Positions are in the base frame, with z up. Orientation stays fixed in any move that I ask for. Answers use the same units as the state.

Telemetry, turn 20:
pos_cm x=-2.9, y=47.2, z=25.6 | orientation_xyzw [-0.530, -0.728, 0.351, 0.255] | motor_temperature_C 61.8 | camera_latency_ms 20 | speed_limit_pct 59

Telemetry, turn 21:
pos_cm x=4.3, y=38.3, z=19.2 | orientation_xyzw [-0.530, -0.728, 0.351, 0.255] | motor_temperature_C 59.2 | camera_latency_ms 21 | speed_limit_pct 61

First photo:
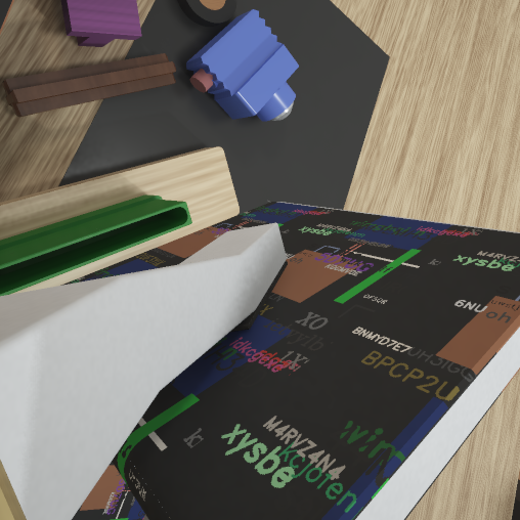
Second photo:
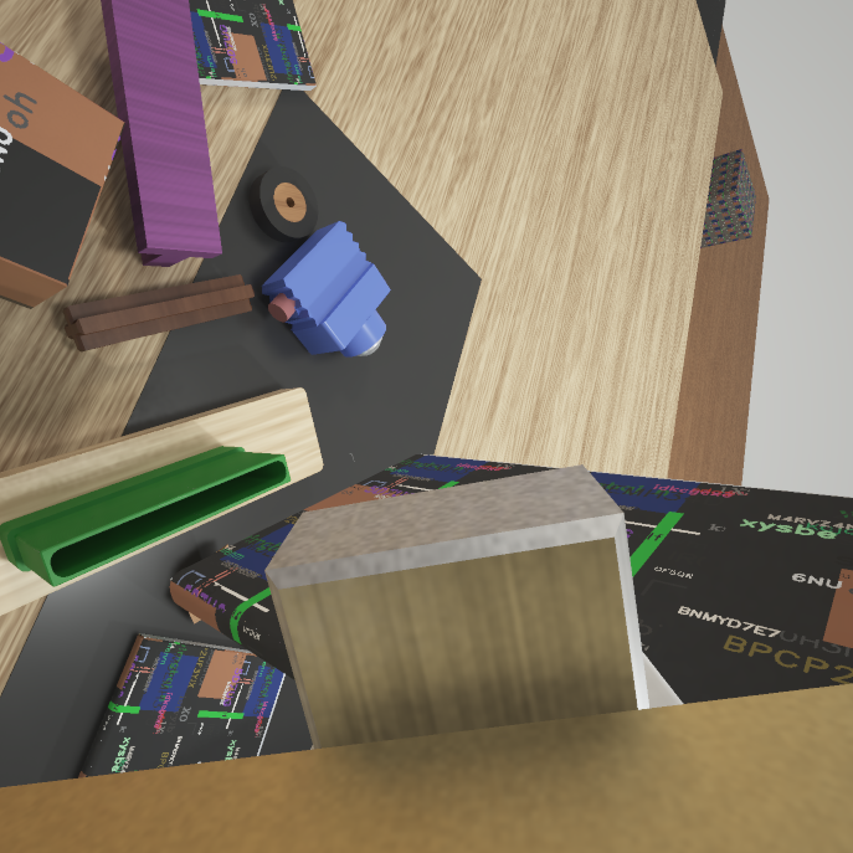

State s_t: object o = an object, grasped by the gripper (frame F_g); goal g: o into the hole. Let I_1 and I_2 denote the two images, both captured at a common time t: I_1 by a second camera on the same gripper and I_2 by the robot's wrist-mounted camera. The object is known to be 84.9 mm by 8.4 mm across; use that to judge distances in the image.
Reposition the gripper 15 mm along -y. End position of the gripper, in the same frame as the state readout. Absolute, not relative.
x=4.3, y=36.8, z=19.2

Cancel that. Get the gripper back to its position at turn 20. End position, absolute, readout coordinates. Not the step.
x=-2.9, y=47.2, z=25.6
